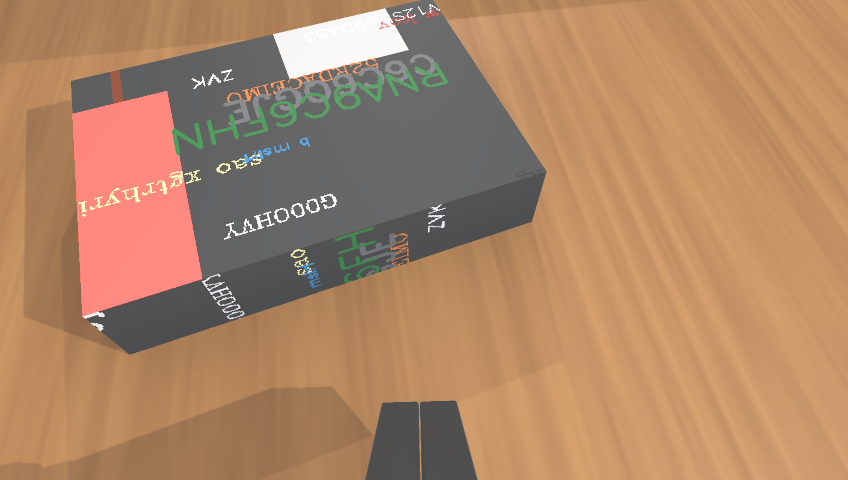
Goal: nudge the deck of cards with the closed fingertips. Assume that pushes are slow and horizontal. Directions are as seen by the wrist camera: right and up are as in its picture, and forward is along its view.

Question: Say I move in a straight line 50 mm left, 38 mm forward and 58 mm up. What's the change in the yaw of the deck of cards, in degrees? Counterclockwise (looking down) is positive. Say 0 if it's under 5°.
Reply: -36

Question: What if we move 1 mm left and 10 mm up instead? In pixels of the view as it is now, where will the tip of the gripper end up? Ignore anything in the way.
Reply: (416, 403)
